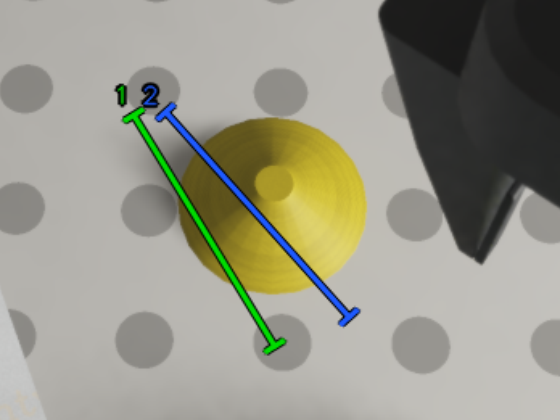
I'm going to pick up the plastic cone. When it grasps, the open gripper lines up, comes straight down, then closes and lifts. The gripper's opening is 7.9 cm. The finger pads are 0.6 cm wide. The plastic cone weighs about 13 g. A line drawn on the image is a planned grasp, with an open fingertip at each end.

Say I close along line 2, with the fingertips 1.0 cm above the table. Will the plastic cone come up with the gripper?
No
